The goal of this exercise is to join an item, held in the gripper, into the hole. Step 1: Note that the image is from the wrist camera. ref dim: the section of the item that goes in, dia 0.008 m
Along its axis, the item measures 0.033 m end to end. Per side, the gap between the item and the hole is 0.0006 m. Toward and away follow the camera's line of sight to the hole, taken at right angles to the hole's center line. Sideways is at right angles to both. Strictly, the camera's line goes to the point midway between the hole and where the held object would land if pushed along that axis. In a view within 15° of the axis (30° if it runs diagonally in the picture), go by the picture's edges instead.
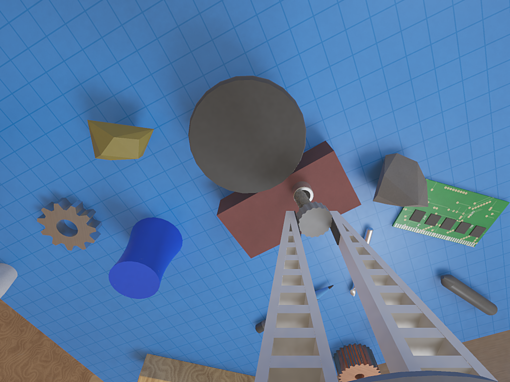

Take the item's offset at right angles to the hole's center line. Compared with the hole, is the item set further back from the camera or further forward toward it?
Further forward
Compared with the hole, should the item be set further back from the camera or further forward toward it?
Further back
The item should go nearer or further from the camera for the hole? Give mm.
Further, 2 mm.
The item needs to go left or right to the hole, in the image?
Right
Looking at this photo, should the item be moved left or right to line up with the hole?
It should be moved right.
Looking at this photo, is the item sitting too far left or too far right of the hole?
It's sitting too far left.
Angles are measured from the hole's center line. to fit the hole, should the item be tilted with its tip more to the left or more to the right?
right
